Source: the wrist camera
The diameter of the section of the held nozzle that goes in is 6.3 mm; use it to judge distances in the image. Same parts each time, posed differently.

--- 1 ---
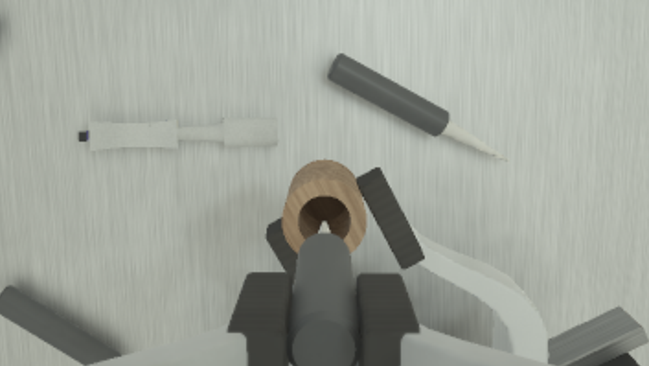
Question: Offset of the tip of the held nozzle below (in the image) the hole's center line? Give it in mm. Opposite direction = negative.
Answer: 0.0
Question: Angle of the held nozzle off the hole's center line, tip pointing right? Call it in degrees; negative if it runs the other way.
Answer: 0
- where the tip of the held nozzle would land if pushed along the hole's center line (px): (324, 221)

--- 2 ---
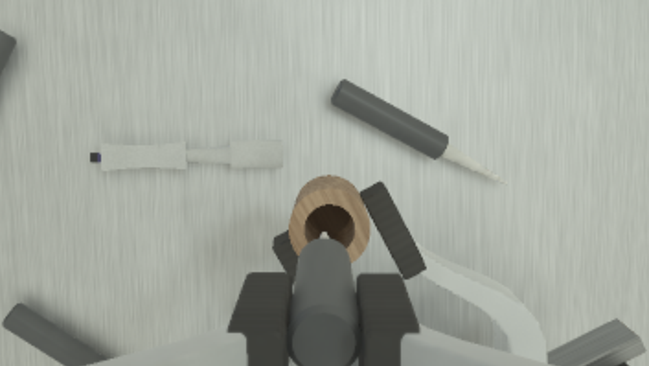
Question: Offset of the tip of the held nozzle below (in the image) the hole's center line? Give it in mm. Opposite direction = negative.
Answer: -0.5
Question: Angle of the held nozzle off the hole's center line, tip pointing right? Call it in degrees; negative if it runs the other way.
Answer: 0
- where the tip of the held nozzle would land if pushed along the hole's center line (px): (324, 227)

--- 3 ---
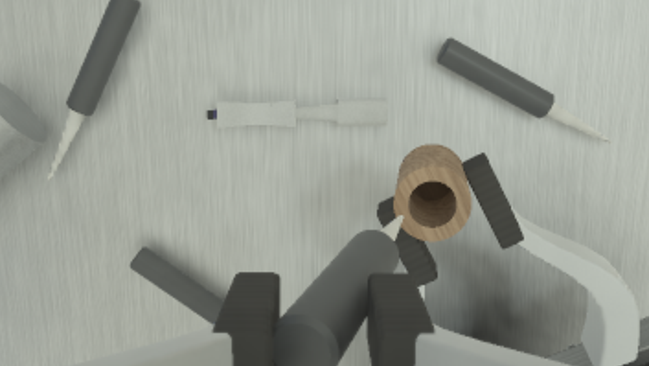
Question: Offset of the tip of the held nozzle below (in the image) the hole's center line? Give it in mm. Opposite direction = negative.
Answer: -3.0
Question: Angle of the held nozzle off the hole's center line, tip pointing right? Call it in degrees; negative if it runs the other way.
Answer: +9
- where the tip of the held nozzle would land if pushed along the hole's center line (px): (403, 193)

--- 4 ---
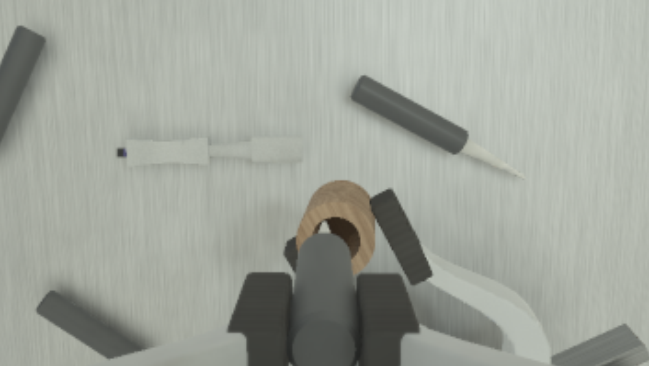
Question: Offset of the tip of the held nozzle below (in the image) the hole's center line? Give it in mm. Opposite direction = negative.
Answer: -8.3
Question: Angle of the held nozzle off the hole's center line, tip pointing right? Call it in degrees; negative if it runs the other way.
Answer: -4
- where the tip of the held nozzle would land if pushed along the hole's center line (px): (327, 211)

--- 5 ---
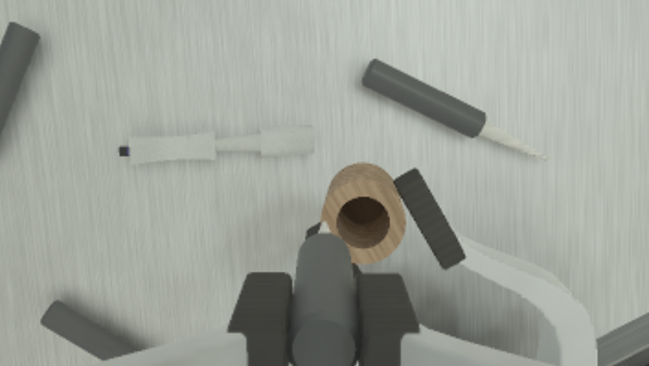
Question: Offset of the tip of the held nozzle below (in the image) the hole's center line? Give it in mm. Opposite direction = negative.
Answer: -0.1
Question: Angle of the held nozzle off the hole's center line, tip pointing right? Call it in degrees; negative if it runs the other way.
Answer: -3
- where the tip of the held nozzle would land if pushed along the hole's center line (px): (324, 222)

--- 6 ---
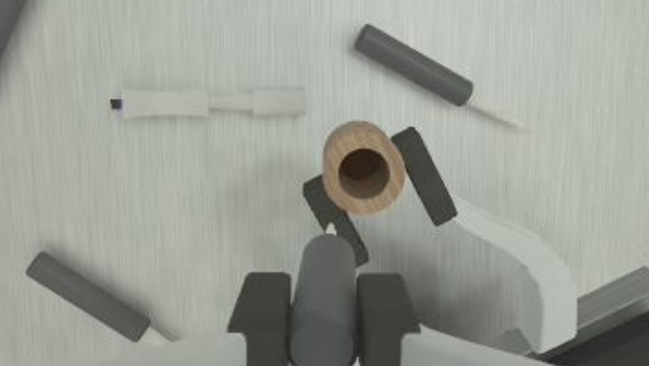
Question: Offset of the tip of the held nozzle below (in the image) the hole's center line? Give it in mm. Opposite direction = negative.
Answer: +11.6
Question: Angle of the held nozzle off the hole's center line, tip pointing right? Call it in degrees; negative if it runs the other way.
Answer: +1
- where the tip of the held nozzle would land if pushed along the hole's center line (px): (330, 216)

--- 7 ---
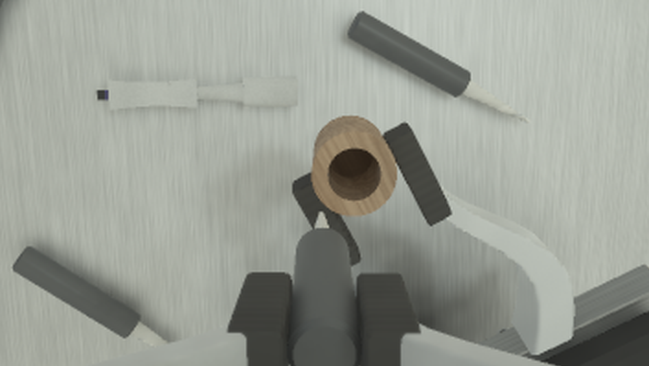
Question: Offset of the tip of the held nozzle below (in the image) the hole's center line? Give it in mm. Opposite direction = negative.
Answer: +9.3
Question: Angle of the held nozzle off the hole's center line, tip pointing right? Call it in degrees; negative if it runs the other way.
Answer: -1
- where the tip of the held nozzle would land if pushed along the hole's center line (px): (321, 210)

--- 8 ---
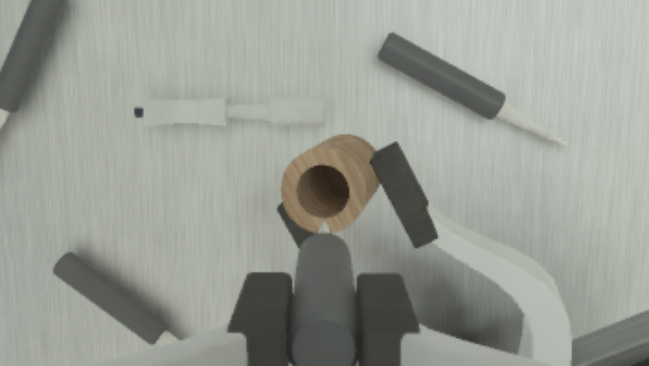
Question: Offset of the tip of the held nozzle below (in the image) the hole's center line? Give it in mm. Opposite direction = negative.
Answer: +8.0
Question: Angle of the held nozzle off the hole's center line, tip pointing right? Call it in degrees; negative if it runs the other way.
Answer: -11
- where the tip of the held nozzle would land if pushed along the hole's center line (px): (325, 222)
